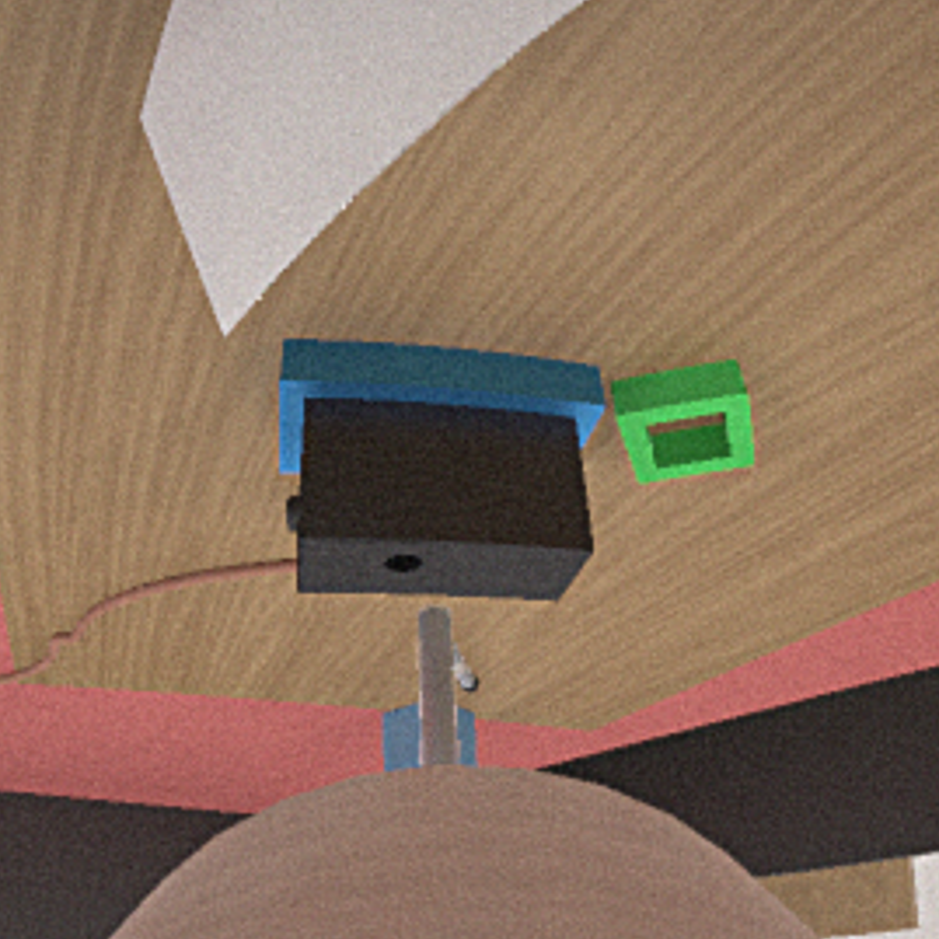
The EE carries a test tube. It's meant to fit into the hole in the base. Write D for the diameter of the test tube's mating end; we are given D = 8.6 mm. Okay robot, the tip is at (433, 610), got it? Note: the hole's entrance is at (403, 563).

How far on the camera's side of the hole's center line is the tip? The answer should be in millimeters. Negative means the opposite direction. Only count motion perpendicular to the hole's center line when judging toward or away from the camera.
5.8
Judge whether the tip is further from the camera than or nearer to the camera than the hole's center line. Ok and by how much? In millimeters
nearer, 5.8 mm
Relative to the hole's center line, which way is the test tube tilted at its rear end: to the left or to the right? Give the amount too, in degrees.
0.0°
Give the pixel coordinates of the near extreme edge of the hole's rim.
(402, 554)
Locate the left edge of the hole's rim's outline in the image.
(384, 564)
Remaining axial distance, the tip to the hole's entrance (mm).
16.4 mm
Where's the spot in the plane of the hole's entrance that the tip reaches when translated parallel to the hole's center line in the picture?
(431, 551)
